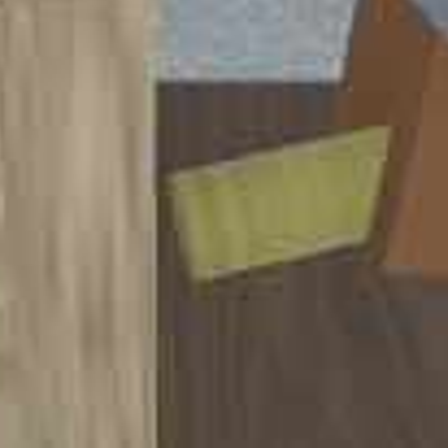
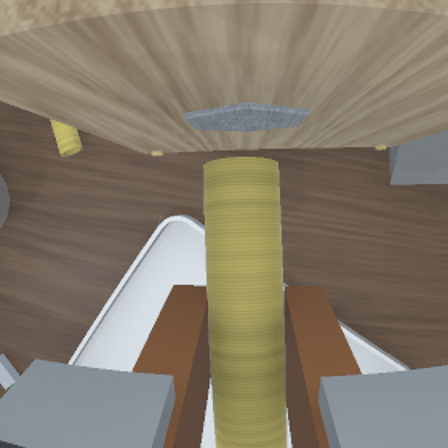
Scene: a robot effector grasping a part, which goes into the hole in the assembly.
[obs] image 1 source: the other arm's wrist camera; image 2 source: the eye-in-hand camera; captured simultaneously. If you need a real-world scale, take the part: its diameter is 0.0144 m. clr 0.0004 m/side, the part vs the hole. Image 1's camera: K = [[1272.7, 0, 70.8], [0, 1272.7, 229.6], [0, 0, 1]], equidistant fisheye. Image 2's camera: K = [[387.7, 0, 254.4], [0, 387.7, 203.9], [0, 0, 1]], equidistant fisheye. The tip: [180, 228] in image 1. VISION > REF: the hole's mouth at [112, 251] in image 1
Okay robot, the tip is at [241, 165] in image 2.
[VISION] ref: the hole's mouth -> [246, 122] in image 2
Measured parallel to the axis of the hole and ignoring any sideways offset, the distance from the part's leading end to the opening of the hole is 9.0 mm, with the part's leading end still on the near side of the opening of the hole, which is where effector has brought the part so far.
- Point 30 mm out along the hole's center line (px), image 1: [328, 228]
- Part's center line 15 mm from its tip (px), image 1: [289, 202]
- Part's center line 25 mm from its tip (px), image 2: [245, 297]
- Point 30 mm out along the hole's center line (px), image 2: [251, 270]
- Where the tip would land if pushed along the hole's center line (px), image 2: [239, 119]
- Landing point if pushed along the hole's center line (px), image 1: [113, 235]

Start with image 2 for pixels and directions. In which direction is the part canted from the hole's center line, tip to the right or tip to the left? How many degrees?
0°

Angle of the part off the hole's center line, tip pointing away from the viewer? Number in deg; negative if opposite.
8

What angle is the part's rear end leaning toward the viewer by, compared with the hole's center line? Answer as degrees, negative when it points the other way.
8

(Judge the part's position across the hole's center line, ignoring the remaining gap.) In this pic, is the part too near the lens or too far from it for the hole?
Too near

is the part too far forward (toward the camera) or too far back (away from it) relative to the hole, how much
too far forward, 3.2 mm

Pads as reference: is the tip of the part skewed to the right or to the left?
Left

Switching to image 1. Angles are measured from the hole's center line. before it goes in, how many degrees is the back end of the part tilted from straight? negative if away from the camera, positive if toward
+4°

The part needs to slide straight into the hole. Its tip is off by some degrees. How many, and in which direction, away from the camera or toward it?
4 degrees, away from the camera.
